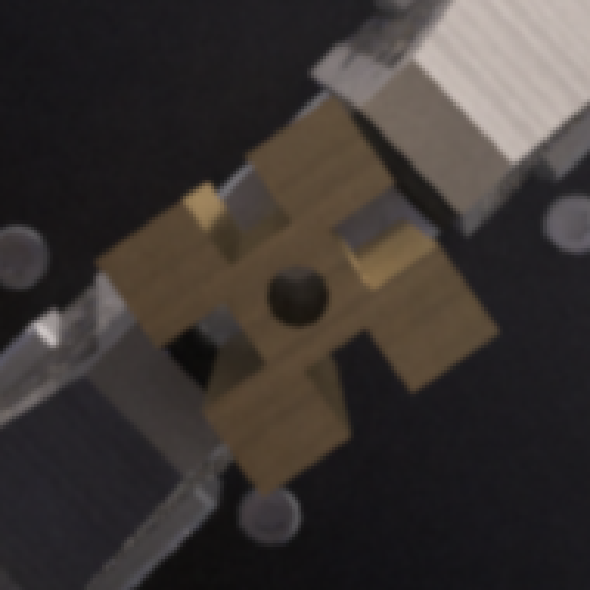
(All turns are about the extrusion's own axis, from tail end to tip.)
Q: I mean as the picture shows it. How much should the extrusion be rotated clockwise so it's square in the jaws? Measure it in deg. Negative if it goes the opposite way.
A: -9
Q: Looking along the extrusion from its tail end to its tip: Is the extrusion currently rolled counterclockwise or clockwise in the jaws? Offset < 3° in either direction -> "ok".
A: Counterclockwise
